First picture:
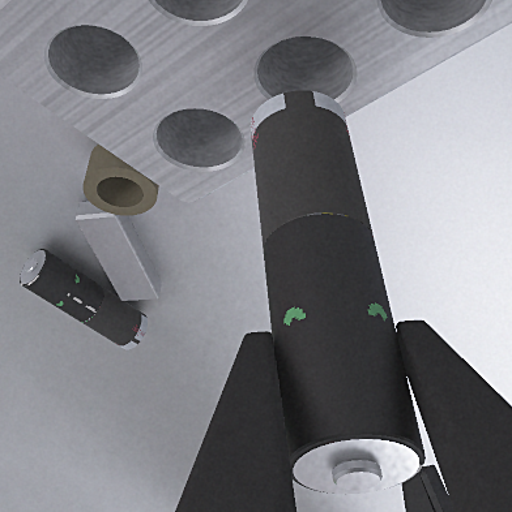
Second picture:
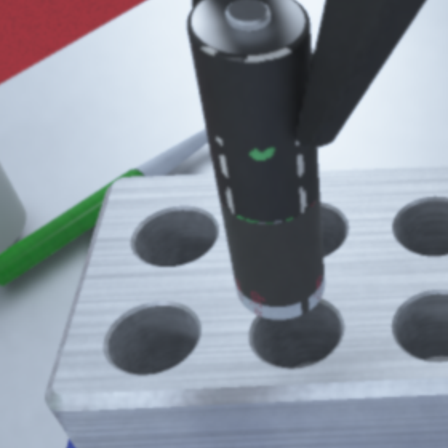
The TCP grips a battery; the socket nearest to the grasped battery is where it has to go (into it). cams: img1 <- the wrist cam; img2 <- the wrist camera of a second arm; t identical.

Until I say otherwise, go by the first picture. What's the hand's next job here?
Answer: Swing the battery's tail end 7 deg left, pivoting on its tip. Shift the battery 1 mm right. Then guide it straight in.
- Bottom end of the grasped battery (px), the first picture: (297, 123)
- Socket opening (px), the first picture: (305, 75)
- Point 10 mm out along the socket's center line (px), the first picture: (305, 119)
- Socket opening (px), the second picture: (296, 330)
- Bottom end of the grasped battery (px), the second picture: (281, 285)
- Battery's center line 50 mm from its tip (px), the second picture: (248, 19)
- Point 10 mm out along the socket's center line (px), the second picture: (287, 292)
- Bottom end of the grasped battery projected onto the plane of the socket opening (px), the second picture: (291, 327)
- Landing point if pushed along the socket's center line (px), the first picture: (297, 74)
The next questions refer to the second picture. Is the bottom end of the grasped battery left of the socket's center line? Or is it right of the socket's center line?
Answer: Left
